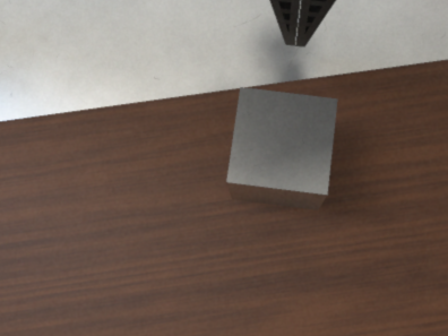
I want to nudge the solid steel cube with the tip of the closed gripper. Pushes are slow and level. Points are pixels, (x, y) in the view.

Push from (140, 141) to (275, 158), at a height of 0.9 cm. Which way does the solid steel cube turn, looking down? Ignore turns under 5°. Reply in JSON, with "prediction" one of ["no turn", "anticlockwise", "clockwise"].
{"prediction": "no turn"}
